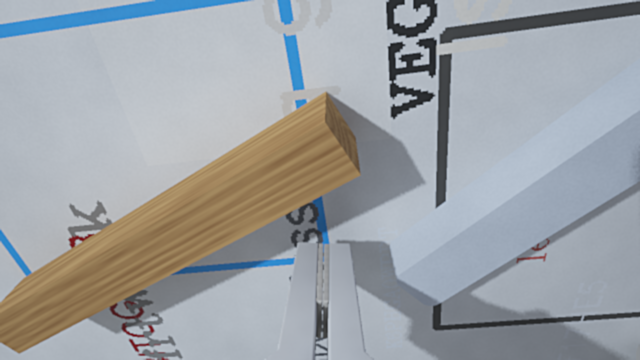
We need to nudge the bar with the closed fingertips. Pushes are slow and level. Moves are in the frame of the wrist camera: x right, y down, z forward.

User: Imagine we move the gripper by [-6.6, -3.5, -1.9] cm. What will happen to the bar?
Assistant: It slides, and turns counterclockwise by about 40° (seen from above).
